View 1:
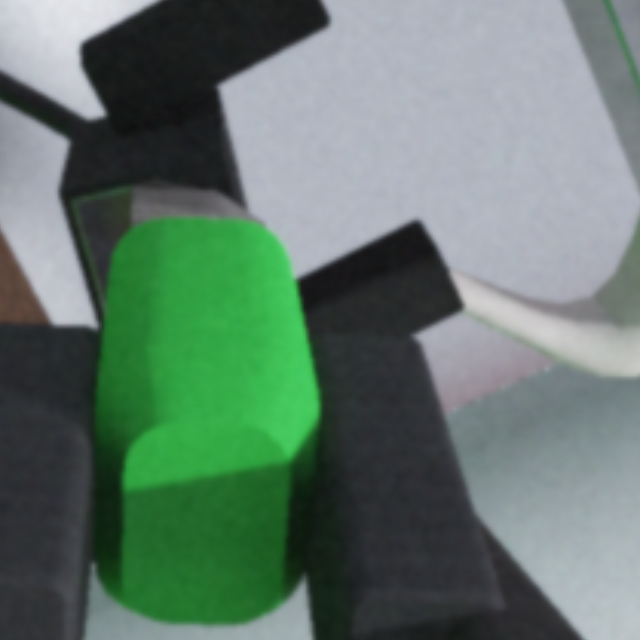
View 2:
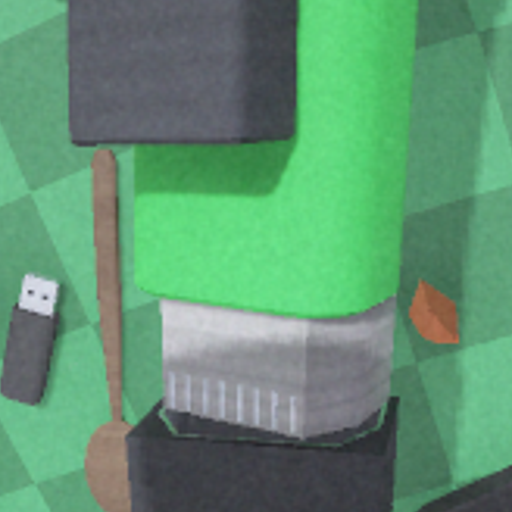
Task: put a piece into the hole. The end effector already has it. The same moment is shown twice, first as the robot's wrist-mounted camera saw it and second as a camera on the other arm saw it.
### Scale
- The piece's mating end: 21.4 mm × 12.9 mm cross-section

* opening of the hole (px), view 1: (171, 288)
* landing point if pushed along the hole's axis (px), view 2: (264, 423)
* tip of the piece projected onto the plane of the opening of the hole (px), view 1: (196, 283)
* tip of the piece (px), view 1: (196, 291)
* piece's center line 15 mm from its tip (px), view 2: (267, 252)
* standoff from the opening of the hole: 2.2 mm
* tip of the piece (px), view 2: (263, 402)
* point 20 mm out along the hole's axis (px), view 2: (270, 219)
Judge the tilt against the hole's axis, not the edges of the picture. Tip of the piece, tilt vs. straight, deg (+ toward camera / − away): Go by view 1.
-1.5°
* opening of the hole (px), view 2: (269, 414)
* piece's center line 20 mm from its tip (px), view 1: (199, 375)
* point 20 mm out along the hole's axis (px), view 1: (168, 375)
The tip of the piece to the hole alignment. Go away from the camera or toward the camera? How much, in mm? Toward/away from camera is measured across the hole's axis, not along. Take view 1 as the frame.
away, 0.6 mm
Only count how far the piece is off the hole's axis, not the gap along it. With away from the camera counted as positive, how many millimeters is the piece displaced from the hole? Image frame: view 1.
-0.6 mm
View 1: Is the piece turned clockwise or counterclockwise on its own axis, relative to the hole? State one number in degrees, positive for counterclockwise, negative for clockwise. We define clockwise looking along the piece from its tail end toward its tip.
-16.1
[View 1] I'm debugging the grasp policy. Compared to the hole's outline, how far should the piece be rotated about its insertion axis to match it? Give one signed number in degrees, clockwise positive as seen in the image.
-16.1°
